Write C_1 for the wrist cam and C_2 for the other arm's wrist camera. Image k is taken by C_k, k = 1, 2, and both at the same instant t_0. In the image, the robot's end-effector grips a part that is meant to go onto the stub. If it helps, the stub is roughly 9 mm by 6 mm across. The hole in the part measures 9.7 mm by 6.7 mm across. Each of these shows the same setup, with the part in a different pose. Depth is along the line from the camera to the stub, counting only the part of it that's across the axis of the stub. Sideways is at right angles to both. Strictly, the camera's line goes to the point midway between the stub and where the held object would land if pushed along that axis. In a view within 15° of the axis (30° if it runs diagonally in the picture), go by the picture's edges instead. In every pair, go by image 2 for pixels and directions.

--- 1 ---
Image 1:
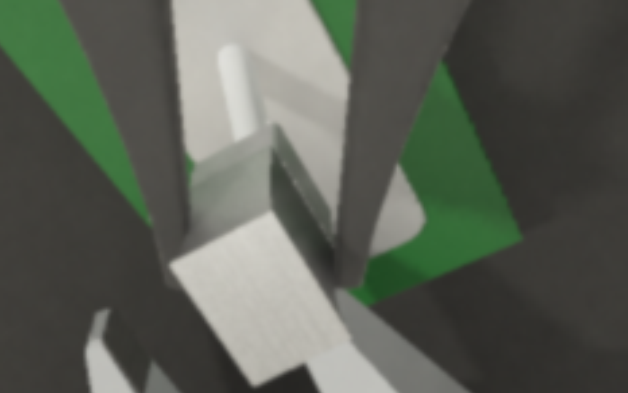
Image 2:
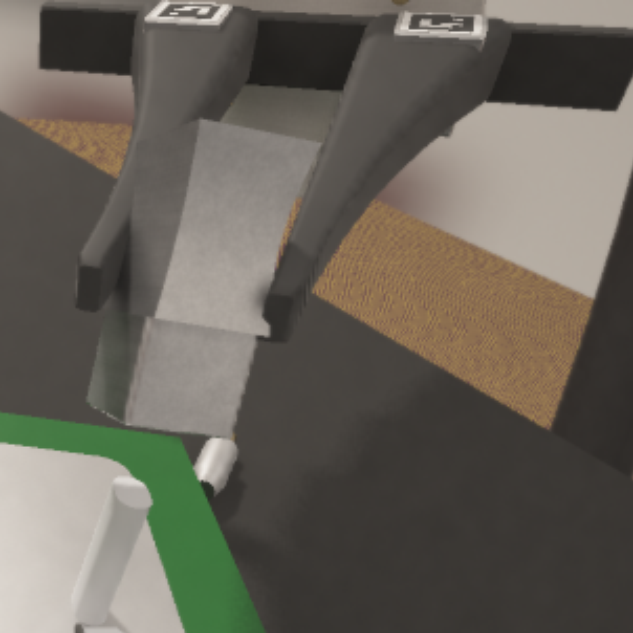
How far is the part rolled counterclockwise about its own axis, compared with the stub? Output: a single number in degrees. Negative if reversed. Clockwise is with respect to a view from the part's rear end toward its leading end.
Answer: +3
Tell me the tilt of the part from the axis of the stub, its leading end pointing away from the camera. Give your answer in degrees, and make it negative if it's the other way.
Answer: -19
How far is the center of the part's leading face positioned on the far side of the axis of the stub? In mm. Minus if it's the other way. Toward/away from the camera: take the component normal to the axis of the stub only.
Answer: +1.7
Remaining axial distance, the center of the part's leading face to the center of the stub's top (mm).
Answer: 12.5 mm

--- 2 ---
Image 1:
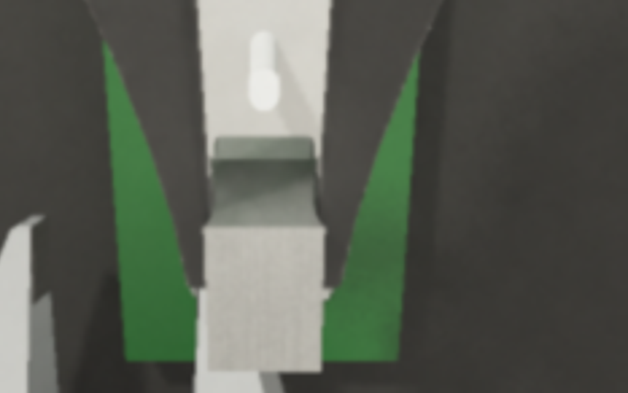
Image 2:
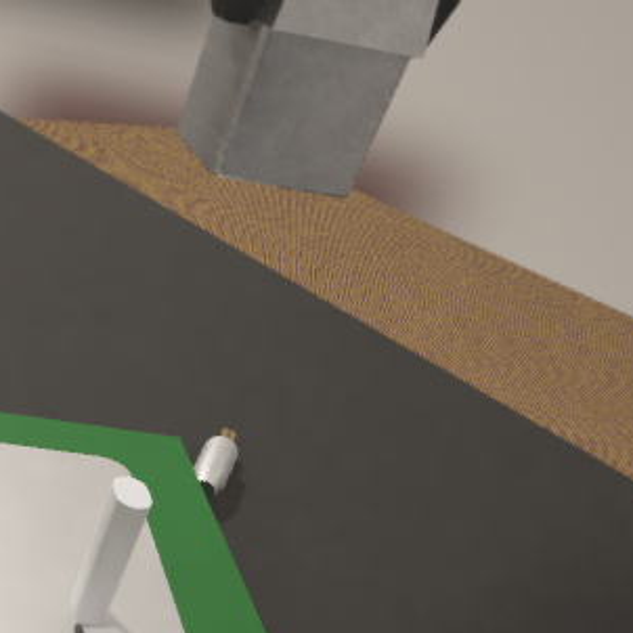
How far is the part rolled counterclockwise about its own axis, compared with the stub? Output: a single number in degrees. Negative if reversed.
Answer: 0
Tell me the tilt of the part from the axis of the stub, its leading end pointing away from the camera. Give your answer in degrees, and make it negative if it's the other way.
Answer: 0
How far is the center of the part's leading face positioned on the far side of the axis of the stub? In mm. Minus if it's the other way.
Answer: 0.0
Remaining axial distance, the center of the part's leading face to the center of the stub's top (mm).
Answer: 50.9 mm

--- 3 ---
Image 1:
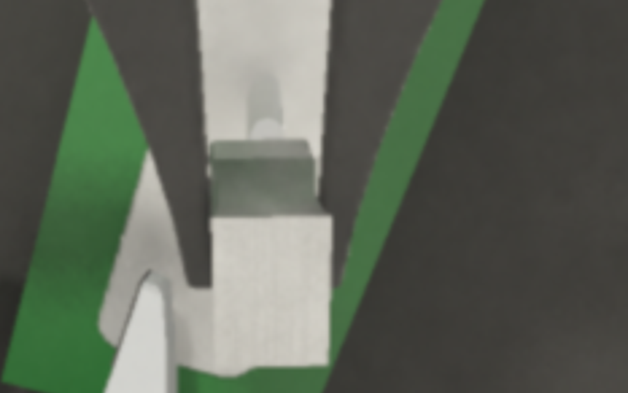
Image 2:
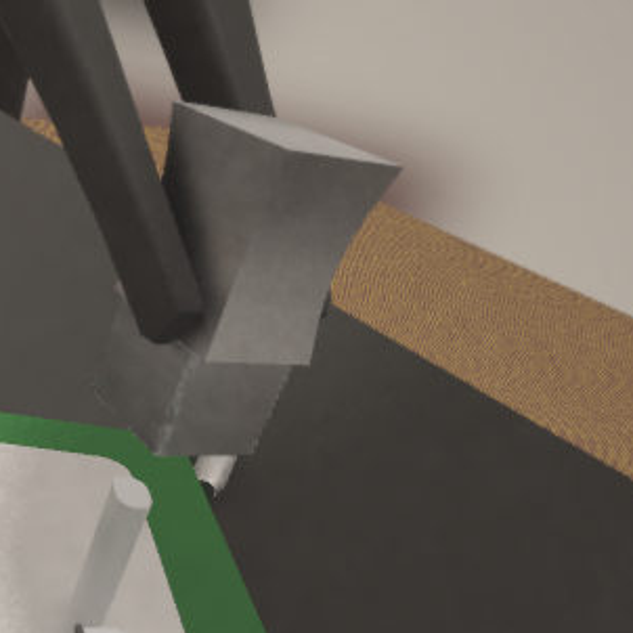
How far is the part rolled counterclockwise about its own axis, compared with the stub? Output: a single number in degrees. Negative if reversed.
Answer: +18
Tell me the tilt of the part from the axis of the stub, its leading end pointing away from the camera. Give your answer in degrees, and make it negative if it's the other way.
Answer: -3
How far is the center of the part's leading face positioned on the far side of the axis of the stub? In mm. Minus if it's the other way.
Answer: -3.6
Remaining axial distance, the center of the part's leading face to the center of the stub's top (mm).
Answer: 15.6 mm
